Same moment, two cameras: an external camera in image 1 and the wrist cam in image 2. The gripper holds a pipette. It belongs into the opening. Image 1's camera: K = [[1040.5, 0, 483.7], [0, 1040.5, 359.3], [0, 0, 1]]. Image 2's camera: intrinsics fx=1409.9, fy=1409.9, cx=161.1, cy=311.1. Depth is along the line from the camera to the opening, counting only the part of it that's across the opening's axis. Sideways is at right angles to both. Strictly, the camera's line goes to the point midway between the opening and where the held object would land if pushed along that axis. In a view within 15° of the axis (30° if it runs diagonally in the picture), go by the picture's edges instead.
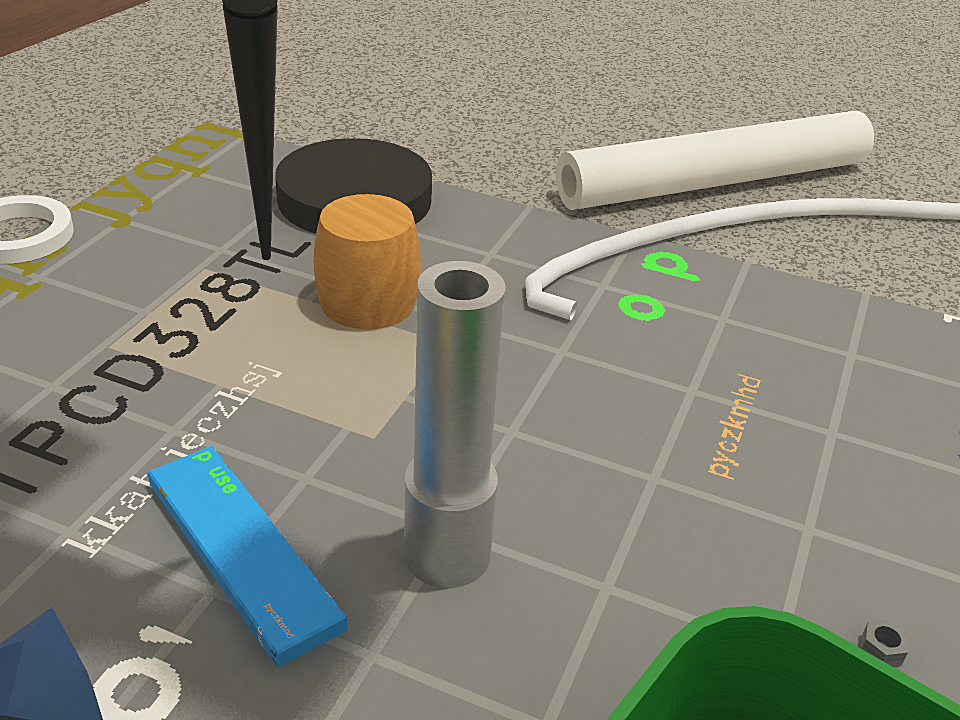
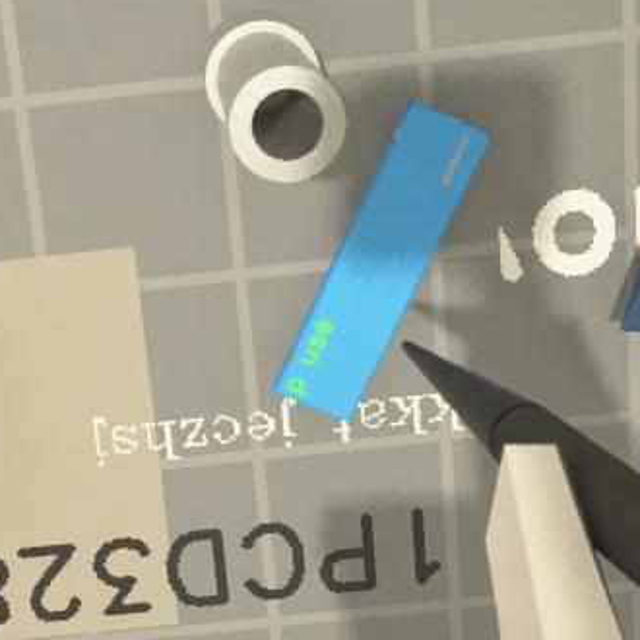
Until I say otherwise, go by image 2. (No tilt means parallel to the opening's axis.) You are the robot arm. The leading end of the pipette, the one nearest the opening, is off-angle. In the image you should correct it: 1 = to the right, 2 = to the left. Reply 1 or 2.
1
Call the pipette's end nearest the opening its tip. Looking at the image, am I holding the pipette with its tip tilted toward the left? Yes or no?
Yes
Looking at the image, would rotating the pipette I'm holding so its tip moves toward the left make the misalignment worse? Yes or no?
Yes
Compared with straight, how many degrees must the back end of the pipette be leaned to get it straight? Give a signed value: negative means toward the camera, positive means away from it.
+3°
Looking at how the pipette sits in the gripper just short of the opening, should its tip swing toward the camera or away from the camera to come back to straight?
Its tip should swing 3° toward the camera.
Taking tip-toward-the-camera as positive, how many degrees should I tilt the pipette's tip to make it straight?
3 degrees
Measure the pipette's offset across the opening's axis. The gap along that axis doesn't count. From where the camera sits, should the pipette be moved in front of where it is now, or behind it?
in front
